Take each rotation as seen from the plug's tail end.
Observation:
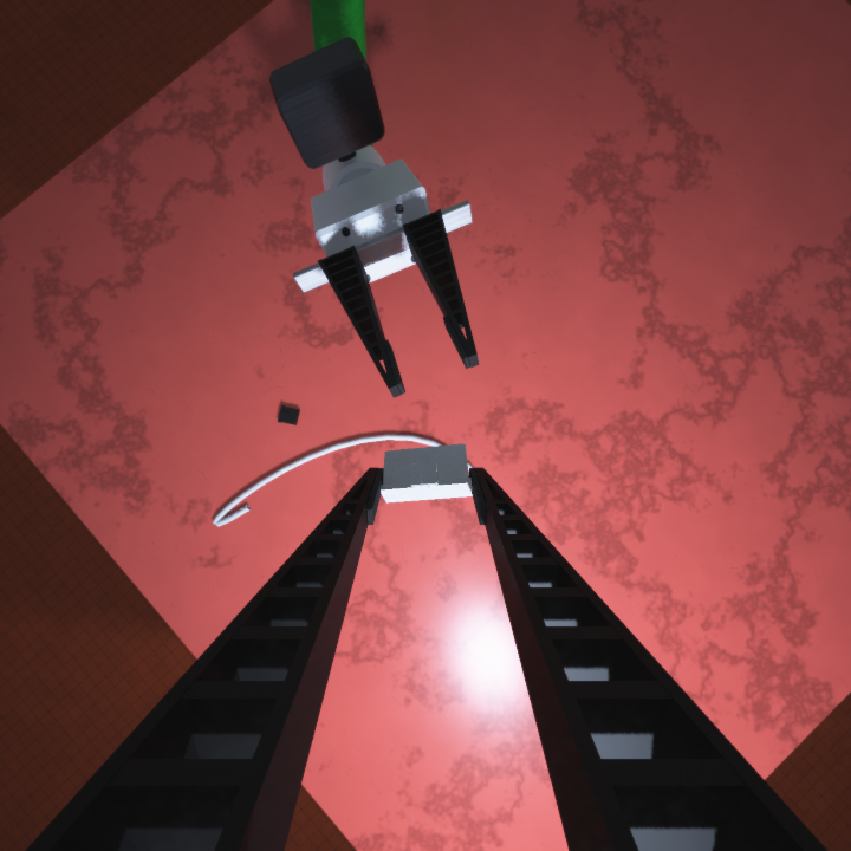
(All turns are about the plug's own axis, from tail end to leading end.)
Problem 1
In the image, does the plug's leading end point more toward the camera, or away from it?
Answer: Away
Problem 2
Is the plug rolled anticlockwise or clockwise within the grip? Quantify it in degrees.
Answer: Anticlockwise, 8.6°
